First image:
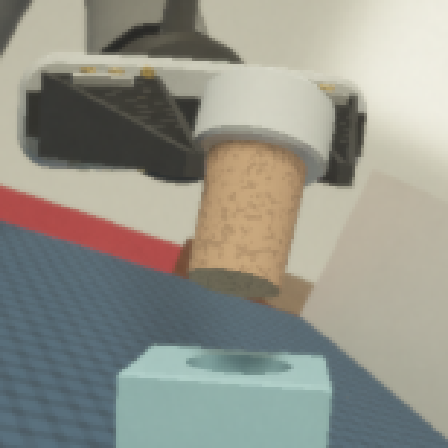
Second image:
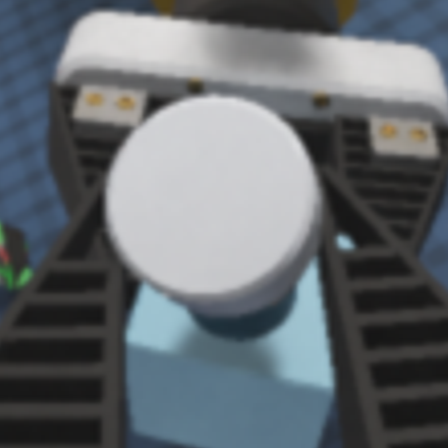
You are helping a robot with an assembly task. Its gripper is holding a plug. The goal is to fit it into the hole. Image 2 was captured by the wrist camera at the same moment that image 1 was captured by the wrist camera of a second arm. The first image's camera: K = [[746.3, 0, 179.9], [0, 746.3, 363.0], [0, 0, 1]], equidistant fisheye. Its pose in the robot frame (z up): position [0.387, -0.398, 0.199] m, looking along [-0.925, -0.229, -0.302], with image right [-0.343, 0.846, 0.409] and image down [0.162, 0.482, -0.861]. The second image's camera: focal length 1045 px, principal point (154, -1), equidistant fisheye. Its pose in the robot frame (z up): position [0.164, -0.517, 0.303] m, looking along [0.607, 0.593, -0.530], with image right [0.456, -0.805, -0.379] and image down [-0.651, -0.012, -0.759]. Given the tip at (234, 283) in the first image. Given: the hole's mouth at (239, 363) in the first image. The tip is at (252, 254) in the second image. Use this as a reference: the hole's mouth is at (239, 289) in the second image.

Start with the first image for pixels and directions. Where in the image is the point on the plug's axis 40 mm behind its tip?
(268, 106)

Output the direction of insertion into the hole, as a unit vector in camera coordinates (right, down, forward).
[-0.04, 0.98, 0.19]

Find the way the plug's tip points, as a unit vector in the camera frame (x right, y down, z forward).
[-0.20, 0.97, -0.16]

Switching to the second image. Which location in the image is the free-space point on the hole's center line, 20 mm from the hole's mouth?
(244, 233)

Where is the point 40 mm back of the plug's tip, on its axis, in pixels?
(208, 197)

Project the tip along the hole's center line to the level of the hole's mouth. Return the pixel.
(248, 296)

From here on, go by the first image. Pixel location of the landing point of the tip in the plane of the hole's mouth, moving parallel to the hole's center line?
(230, 362)

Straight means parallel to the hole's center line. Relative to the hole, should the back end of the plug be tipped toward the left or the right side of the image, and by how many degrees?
Toward the left side, 8 degrees

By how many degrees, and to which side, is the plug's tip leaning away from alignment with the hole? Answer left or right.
8 degrees, left

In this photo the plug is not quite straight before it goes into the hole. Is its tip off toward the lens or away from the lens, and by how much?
Toward the lens, 20°

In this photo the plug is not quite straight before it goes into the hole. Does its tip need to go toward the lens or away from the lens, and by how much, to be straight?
Away from the lens, 20°

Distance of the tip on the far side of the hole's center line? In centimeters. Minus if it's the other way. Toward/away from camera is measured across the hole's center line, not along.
0.12

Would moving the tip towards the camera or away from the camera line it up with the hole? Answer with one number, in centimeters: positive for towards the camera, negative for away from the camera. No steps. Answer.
0.12

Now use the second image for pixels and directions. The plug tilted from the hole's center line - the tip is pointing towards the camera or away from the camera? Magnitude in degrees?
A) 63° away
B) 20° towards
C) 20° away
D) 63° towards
C

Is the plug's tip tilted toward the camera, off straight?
No.
